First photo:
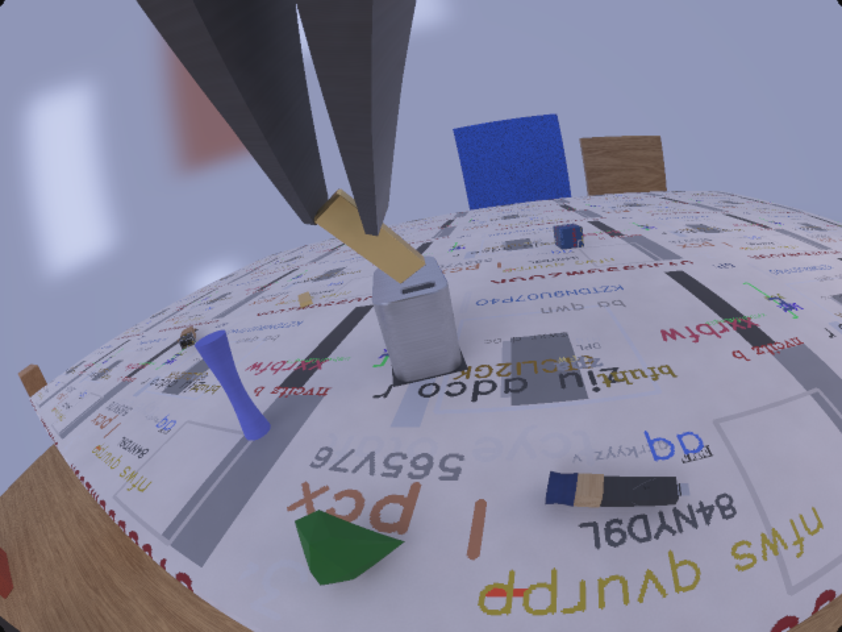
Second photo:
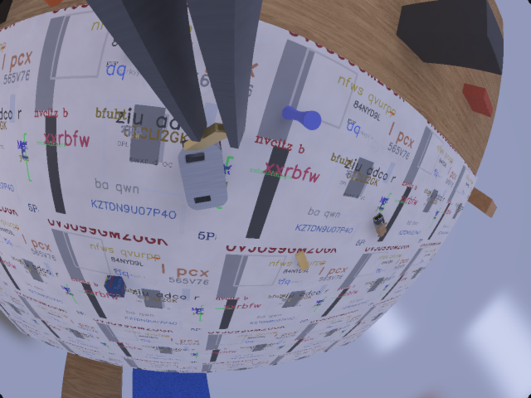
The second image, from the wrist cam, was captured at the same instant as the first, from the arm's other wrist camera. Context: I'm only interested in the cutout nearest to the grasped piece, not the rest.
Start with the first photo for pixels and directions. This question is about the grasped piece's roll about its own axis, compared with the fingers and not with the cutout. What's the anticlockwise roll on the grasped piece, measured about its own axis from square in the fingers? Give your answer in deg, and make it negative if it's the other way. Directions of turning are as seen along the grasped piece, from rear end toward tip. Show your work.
Across its tip, its midline runs from (401, 280) to (425, 261)
Square in the fingers, that would run from (402, 274) to (425, 267)
So it's rolled about 28° anticlockwise
So: 28
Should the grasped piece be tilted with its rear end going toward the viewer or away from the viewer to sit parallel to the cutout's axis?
away
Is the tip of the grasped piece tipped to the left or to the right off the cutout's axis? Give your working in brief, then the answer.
Tip at (413, 271)
50 mm back along its center line: (333, 209)
If it were straight, that would be at (389, 169)
The difference has a component of 61.2 px to the left
At about 2.33 px/mm, that's 61.2 / 2.33 = 26.3 mm
Its rear end leans asin(26.3 / 50) = 32° that way, so its tip points to the right
So: right
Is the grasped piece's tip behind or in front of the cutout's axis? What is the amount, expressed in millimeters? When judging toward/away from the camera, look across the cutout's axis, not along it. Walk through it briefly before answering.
The first photo: tip at (413, 271), cutout at (418, 287)
The second photo: tip at (192, 147), cutout at (194, 158)
Let g be the gap along the axis, d the offset away from the first photo's camera, and s the offset to the right in the first photo
s ≈ -0.5 mm
In the first photo it looks 8.2 mm out along the axis: 0.92 g + 0.38 d = 8.2
In the second photo it looks -8.2 mm out along the axis: 0.22 g + 0.87 d + 0.44 s = -8.2
Solving: g = 14.2 mm, d = -12.8 mm
So: in front, 12.8 mm
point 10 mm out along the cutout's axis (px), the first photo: (414, 270)
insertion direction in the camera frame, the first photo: [0.20, 0.86, 0.46]
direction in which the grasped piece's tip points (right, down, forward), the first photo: [0.64, 0.44, 0.63]
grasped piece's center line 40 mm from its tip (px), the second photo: (215, 133)
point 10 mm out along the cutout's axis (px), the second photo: (194, 160)
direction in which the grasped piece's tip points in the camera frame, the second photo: [-0.70, 0.03, 0.72]
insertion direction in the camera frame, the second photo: [-0.25, -0.40, 0.88]
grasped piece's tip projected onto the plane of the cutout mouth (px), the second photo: (193, 144)
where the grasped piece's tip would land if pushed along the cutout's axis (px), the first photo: (419, 297)
